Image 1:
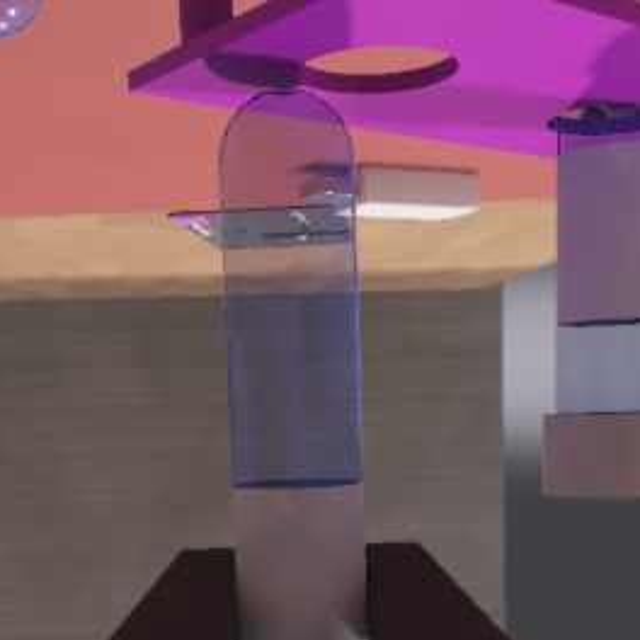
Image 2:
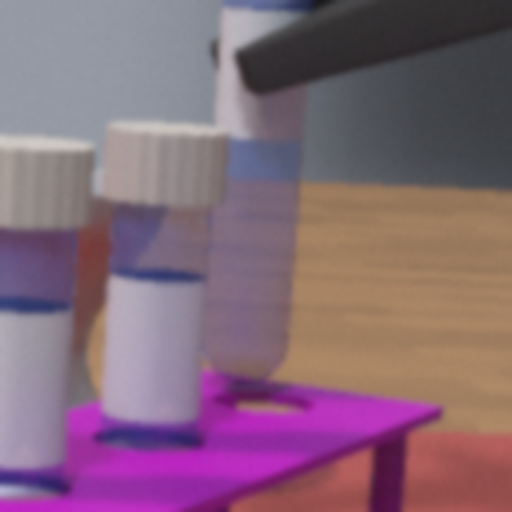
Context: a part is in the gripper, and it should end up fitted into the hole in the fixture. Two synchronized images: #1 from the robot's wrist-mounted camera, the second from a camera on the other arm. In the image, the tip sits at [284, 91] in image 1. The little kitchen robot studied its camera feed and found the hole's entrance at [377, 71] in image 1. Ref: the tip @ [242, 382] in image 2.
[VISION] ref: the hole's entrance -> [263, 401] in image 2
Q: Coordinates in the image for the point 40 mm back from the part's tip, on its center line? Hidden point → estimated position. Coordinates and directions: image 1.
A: [299, 522]

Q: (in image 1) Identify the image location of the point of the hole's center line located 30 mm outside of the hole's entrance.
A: [385, 405]

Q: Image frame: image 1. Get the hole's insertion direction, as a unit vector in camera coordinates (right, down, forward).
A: [-0.03, -0.99, -0.16]

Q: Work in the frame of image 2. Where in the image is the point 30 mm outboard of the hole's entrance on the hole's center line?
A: [278, 193]

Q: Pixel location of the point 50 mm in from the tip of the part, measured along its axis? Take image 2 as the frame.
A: [265, 39]

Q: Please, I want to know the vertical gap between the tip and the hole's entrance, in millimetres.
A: 1 mm

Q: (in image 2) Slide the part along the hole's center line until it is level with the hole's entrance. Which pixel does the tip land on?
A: [241, 389]

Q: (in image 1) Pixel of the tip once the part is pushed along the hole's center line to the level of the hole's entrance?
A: [283, 79]

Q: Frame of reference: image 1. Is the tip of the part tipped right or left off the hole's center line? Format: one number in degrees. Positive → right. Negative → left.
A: 0

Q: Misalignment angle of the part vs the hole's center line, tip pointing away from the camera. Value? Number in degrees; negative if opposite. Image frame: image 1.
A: 0

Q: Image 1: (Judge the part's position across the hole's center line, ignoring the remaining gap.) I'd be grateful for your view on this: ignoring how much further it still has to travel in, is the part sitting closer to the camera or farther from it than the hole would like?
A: farther

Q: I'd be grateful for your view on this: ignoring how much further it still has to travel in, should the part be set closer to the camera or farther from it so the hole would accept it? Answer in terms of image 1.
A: closer
